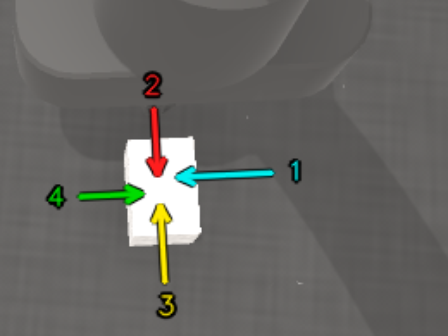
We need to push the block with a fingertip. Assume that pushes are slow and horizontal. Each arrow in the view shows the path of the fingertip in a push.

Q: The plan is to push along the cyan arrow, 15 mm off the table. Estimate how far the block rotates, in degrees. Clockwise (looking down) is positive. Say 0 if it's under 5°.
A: -12
